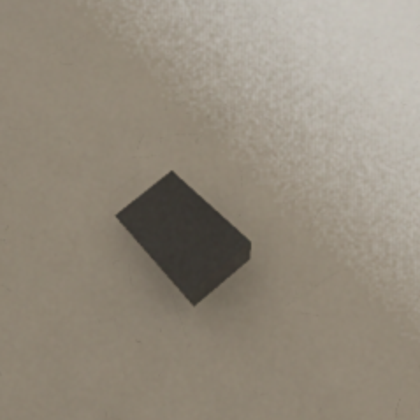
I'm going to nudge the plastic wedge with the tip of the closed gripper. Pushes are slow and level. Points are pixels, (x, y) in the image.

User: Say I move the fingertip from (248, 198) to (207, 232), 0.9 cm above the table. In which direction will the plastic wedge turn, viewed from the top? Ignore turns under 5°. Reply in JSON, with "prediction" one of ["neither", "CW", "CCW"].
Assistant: {"prediction": "neither"}
